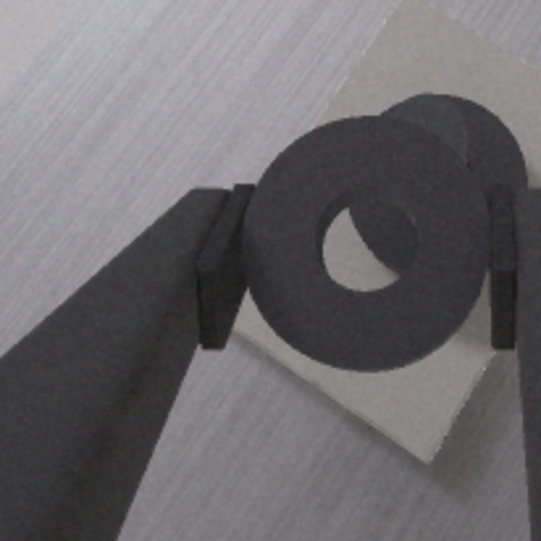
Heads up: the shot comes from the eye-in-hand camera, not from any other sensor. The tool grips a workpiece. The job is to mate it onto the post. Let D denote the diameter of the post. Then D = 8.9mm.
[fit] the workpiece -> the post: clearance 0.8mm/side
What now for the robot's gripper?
Shift the workpiece 6 mm right and 14 mm toward the top of the picture. Then slide it straight on.
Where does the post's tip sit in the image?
(427, 130)
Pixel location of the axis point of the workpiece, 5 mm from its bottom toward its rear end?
(368, 242)
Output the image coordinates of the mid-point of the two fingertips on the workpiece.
(373, 220)
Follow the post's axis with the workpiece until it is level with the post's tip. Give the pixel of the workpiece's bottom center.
(373, 252)
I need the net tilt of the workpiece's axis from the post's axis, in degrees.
2
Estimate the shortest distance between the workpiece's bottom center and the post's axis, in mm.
15
